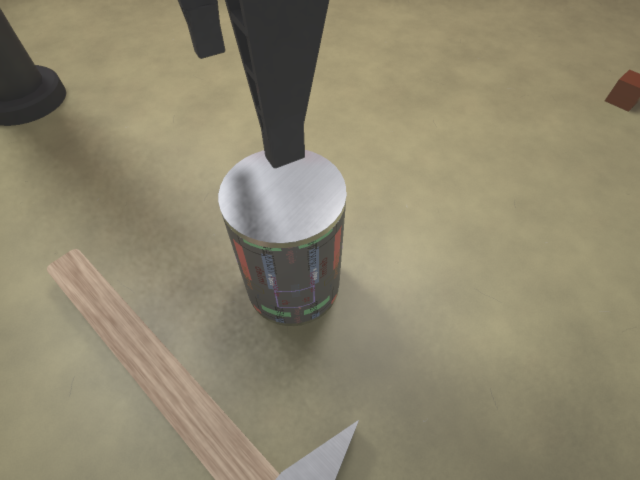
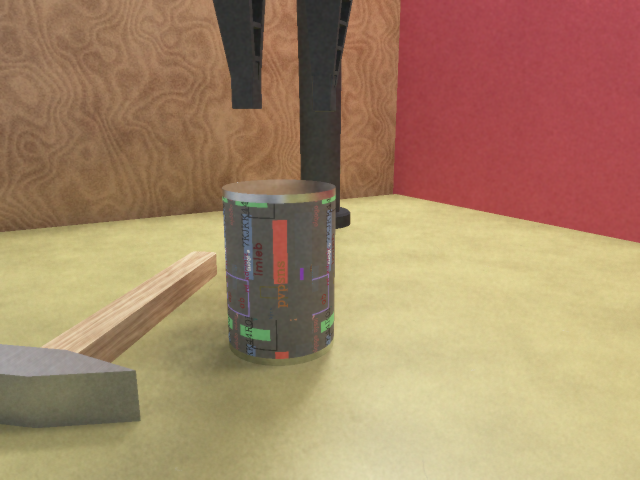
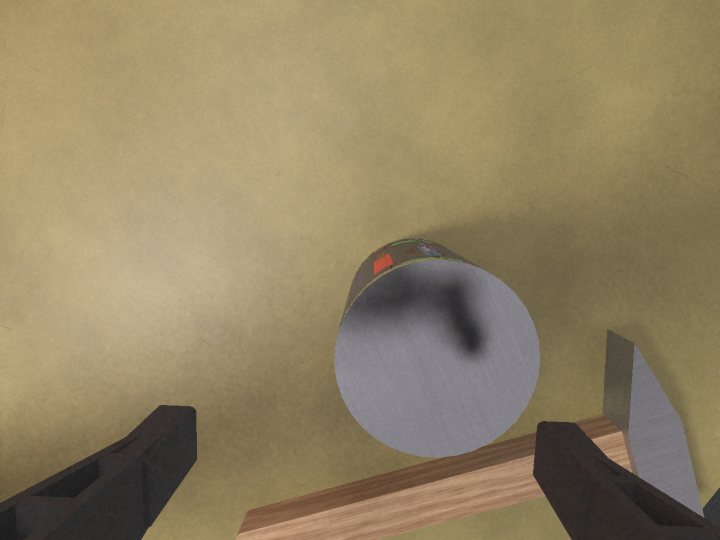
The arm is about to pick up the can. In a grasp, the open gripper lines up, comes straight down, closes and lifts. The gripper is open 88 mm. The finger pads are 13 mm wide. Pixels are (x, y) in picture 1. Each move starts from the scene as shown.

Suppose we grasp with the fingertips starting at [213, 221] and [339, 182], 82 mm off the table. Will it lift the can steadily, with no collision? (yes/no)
yes

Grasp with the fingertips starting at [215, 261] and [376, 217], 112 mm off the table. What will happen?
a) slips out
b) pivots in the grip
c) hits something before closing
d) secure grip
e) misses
e

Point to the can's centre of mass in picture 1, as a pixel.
[288, 244]

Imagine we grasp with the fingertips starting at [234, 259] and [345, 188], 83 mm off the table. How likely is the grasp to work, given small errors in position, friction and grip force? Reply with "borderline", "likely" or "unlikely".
likely

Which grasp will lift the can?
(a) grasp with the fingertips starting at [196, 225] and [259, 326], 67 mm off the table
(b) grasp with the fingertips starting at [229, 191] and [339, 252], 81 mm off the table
(b)

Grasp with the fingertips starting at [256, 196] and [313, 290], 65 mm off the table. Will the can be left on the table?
No.

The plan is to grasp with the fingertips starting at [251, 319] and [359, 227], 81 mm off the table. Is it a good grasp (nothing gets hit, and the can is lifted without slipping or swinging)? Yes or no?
No

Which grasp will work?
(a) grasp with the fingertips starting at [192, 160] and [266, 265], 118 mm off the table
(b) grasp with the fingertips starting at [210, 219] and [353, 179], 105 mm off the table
(b)

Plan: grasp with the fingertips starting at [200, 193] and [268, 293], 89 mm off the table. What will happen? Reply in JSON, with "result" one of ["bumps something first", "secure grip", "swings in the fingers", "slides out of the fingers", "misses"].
{"result": "slides out of the fingers"}

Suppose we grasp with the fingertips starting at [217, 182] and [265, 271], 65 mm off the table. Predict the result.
A finger hits the can on the way in.

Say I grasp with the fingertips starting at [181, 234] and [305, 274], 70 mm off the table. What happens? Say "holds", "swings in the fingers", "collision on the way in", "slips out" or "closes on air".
collision on the way in

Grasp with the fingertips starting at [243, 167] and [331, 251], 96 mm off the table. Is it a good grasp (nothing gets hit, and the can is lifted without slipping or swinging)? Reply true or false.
true
